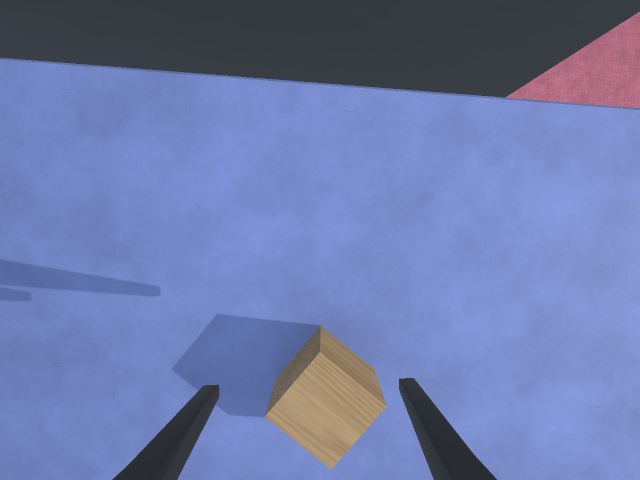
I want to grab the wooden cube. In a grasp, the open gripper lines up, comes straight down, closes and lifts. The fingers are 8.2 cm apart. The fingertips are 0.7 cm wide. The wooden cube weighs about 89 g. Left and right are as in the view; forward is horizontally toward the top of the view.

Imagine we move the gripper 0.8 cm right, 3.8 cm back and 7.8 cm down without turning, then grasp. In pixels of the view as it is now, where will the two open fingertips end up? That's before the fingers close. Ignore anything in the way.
[264, 389] and [386, 385]

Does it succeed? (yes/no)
yes
